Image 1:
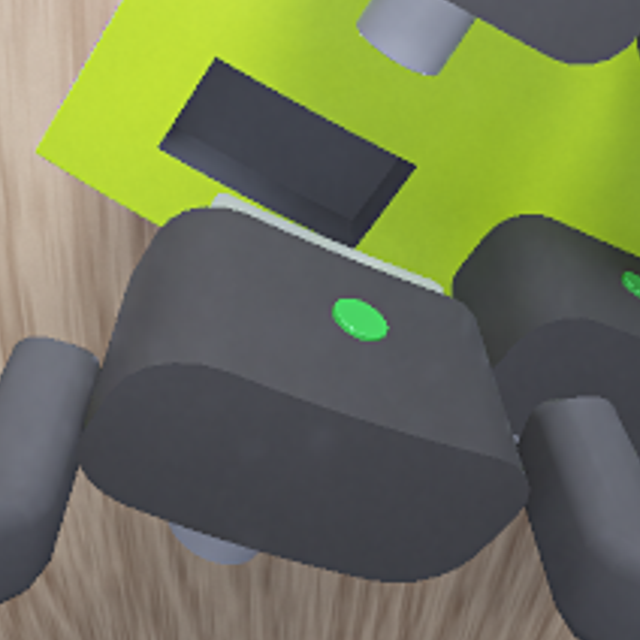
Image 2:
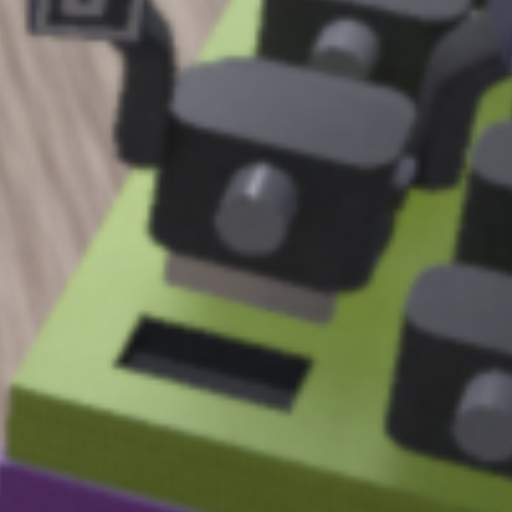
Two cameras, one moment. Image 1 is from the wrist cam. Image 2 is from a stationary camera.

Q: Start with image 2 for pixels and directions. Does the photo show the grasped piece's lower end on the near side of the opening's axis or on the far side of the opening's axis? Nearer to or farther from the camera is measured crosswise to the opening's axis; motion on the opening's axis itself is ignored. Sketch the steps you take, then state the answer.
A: Image 2: leading end at (254, 283), opening at (214, 362)
Image 1: leading end at (303, 280), opening at (286, 159)
Let g be the gap along the axis, d the offset away from image 2's camera, and s the offset to the right in image 2
s ≈ 4.6 mm
In image 2 it looks 13.1 mm out along the axis: 0.79 g + 0.61 d = 13.1
In image 1 it looks 13.7 mm out along the axis: 0.47 g - 0.87 d + 0.19 s = 13.7
Solving: g = 19.7 mm, d = -4.1 mm
Answer: near side
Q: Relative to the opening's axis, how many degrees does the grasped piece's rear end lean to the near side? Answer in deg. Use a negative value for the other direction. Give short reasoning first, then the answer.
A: Leading end at (254, 283)
30 mm back along its center line: (285, 125)
If it were straight, that would be at (276, 127)
The difference has a component of 3.1 px to the far side
At about 3.68 px/mm, that's 3.1 / 3.68 = 0.8 mm
Its rear end leans asin(0.8 / 30) = 2° that way, so its leading end points to the near side
Answer: -2
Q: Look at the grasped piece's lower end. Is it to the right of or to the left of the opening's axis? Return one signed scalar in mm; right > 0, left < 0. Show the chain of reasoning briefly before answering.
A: Leading end at (254, 283), opening at (214, 362)
Gap along the axis ≈ 19.9 mm
Pushed straight in, it lands at (240, 381)
Its miss has a component of 28.9 px right
Scale that way ≈ 6.23 px/mm
Offset = 28.9 / 6.23 = 4.6 mm
Answer: 4.6
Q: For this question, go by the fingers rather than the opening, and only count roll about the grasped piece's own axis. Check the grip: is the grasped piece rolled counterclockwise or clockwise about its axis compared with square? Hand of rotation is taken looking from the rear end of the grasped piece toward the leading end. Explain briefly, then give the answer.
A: Across its leading end, its midline runs from (175, 263) to (334, 304)
Square in the fingers, that would run from (172, 277) to (336, 290)
So it's rolled about 18° clockwise
Answer: clockwise
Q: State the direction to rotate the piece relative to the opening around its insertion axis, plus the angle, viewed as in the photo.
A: clockwise, 2°
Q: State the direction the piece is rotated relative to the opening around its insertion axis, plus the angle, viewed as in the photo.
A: counterclockwise, 2°
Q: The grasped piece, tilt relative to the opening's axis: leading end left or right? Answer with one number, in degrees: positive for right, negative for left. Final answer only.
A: -3
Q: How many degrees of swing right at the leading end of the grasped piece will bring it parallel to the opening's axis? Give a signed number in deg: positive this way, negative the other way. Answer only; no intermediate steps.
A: 3
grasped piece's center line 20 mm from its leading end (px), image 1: (305, 396)
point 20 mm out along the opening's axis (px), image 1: (275, 241)
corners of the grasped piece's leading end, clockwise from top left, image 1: (223, 192), (432, 280), (376, 355), (173, 272)
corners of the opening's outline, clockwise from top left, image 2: (140, 312), (316, 358), (290, 414), (111, 366)
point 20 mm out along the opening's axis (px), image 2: (227, 264)
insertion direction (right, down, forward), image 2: [-0.01, 0.77, 0.63]
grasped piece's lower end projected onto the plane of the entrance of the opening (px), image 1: (310, 195)
